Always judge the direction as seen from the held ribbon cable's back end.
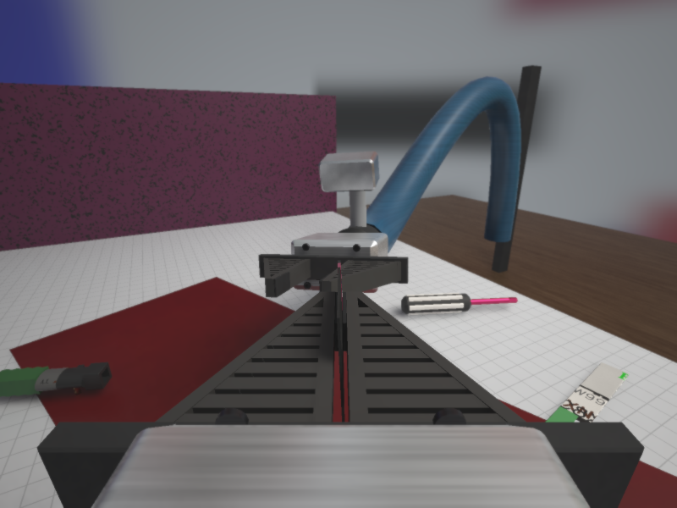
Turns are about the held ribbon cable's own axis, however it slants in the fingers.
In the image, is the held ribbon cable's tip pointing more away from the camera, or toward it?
Away
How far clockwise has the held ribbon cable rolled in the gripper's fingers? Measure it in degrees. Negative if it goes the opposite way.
-3
